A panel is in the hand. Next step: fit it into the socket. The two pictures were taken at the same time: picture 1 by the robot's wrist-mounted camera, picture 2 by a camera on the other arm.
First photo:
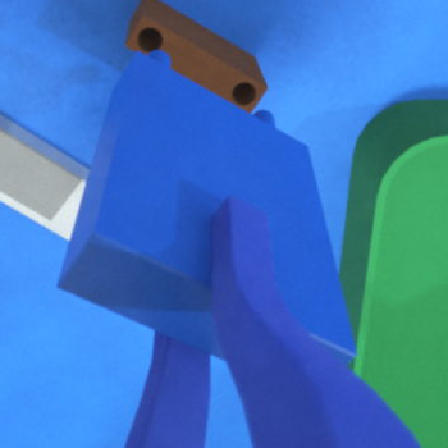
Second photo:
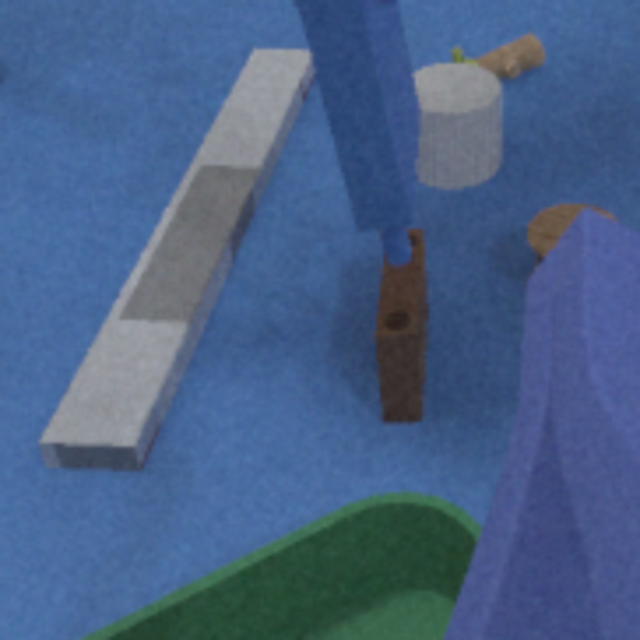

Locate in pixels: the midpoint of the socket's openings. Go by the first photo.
[198, 67]

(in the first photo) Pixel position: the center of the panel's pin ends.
[211, 90]

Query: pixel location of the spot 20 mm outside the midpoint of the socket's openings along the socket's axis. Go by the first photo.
[201, 93]

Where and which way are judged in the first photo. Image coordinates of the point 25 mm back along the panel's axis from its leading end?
[211, 144]

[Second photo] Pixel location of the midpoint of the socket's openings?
[400, 278]

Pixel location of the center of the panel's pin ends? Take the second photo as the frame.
[403, 218]

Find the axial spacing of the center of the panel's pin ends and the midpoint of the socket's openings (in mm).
19.8 mm

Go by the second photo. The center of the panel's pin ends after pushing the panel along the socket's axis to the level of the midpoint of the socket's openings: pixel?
[407, 283]

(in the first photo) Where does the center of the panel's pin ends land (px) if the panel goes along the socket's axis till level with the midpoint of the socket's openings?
[207, 65]

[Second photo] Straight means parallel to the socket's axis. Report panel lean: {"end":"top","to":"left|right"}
{"end":"top","to":"left"}

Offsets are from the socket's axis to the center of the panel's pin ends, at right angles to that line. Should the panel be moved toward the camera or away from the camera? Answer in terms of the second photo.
away from the camera

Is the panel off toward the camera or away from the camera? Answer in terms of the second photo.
toward the camera

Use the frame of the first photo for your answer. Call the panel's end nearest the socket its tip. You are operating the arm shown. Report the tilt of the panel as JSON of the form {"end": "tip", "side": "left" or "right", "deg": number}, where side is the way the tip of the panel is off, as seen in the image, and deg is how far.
{"end": "tip", "side": "right", "deg": 4.5}

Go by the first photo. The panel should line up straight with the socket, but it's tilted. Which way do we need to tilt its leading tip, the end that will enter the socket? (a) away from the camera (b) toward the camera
a
